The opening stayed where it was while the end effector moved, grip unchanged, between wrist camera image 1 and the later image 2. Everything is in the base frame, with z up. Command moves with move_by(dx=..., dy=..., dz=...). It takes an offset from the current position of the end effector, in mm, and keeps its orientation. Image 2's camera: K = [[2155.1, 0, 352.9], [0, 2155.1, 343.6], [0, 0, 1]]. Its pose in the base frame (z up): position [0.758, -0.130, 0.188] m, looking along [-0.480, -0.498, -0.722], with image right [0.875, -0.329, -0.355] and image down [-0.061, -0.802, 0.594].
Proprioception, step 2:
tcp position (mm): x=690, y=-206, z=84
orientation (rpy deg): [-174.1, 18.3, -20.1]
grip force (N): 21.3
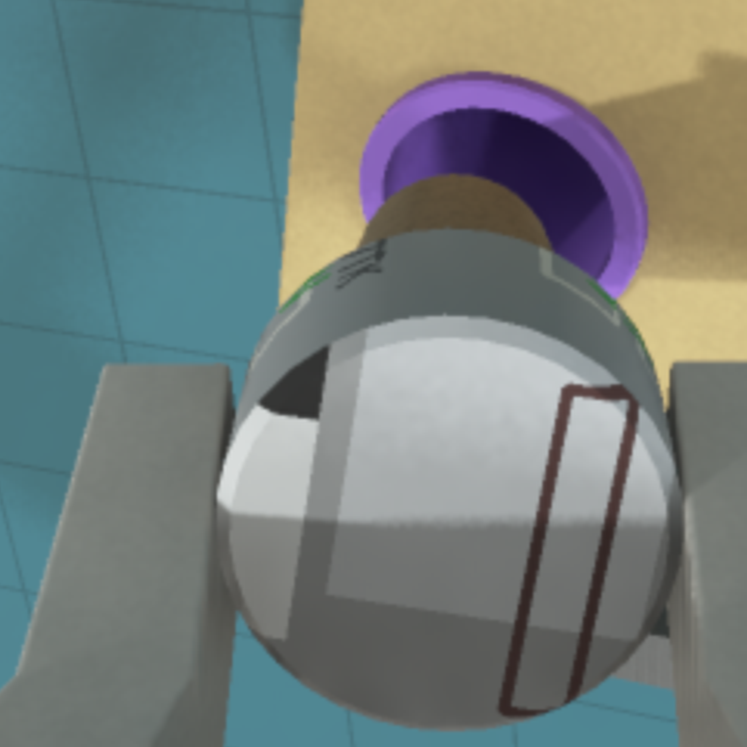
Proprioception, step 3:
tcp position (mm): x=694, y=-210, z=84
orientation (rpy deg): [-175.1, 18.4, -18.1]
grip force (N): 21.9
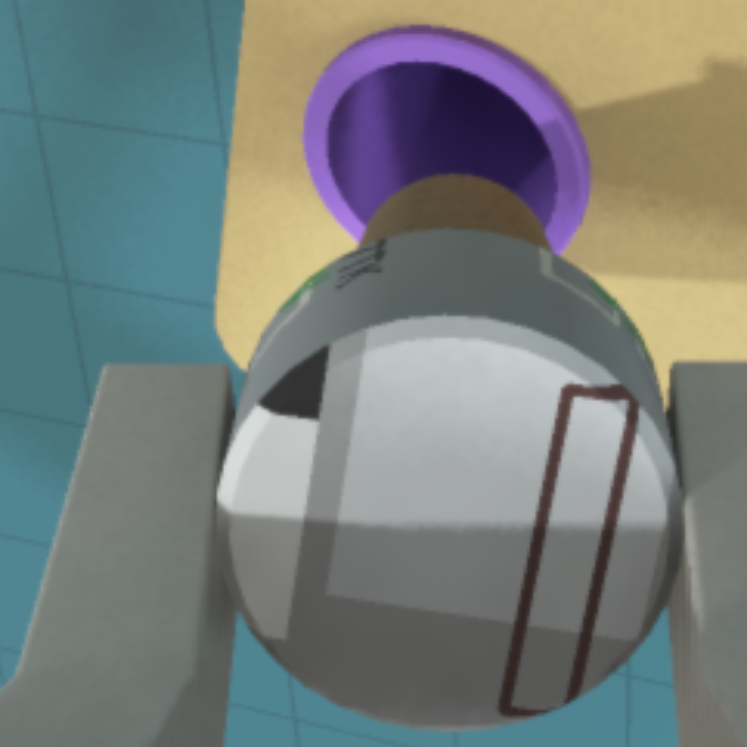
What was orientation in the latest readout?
[-175.1, 18.4, -18.1]
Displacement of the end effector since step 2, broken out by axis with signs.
x=4, y=-4, z=0
